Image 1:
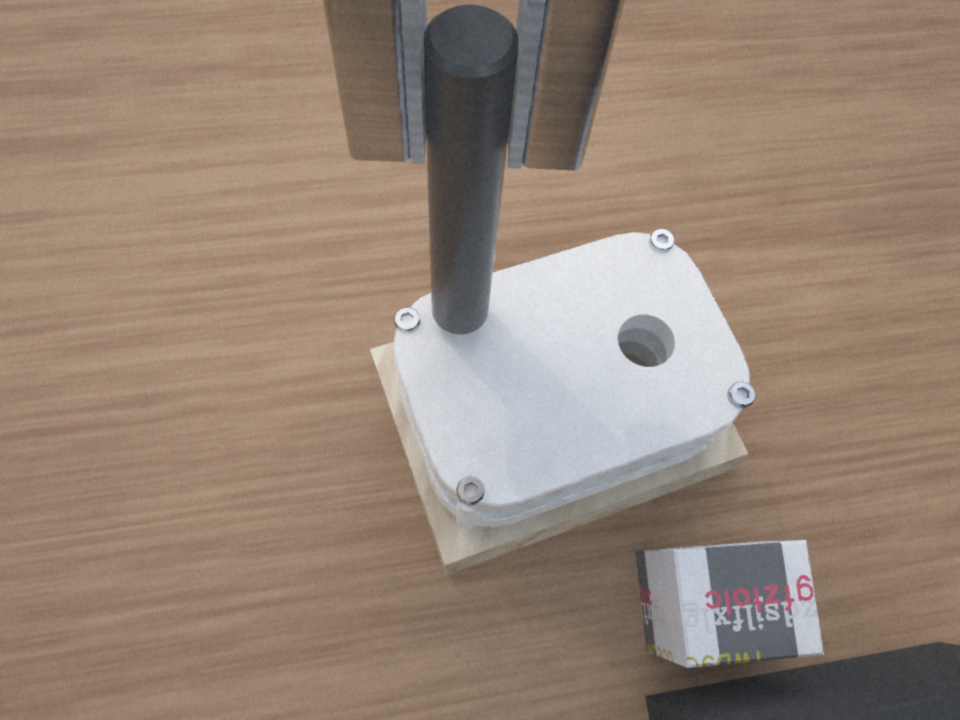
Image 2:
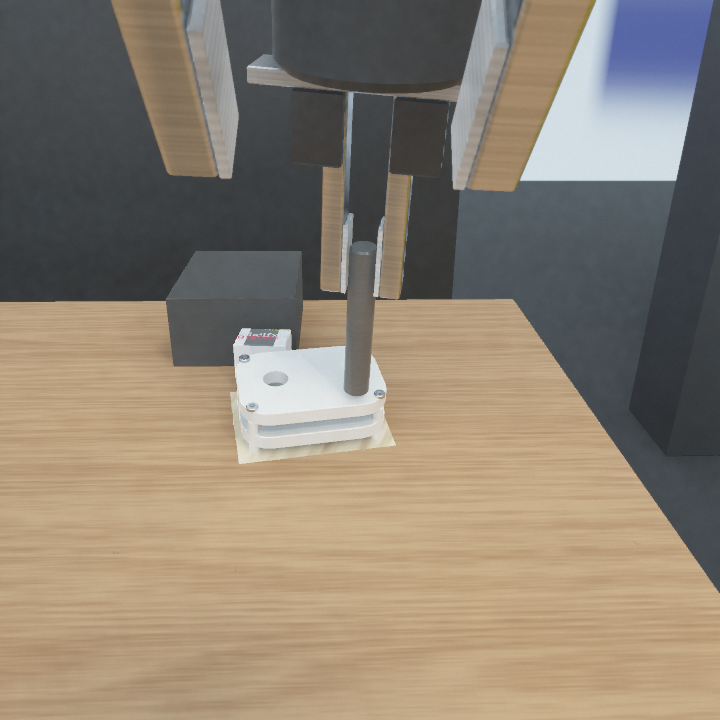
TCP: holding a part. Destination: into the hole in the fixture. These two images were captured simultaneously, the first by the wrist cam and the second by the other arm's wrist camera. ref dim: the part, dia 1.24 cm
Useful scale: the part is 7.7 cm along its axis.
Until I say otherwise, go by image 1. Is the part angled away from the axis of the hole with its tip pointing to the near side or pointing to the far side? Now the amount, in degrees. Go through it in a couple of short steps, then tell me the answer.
Tip at (460, 310)
50 mm back along its center line: (466, 166)
If it were straight, that would be at (465, 170)
The difference has a component of 3.4 px to the far side
At about 5.27 px/mm, that's 3.4 / 5.27 = 0.6 mm
Its back end leans asin(0.6 / 50) = 1° that way, so its tip points to the near side
So: near side, 1 degree

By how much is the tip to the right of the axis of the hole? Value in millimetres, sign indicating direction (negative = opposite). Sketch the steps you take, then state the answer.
Tip at (460, 310), hole at (646, 340)
Gap along the axis ≈ 3.0 mm
Pushed straight in, it lands at (459, 316)
Its miss has a component of 185.6 px left
Scale that way ≈ 4.53 px/mm
Offset = 185.6 / 4.53 = 41.0 mm
So: -41.0

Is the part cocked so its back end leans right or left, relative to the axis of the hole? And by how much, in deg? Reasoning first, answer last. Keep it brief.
Tip at (460, 310)
50 mm back along its center line: (466, 166)
If it were straight, that would be at (465, 170)
The difference has a component of 1.0 px left
At about 6.21 px/mm, that's 1.0 / 6.21 = 0.2 mm
Its back end leans asin(0.2 / 50) = 0° that way
So: 0 degrees
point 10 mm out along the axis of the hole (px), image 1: (657, 320)
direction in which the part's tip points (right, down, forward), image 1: [-0.04, 0.39, 0.92]
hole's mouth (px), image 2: (275, 378)
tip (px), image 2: (356, 389)
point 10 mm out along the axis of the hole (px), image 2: (275, 362)
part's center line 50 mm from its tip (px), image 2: (361, 301)
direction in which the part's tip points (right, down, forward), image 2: [-0.04, 0.81, 0.59]
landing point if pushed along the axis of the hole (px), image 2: (355, 394)

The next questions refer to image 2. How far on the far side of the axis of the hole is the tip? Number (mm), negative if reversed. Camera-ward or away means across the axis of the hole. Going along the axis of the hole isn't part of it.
-12.0
